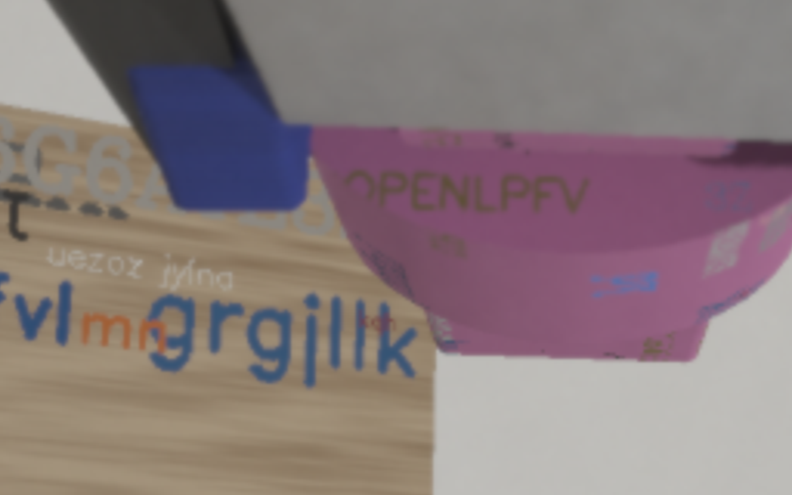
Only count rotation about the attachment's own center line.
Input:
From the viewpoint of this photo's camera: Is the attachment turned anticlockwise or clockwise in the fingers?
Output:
clockwise
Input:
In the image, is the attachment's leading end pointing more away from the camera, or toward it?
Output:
away
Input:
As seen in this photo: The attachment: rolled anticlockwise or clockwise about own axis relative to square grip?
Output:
clockwise
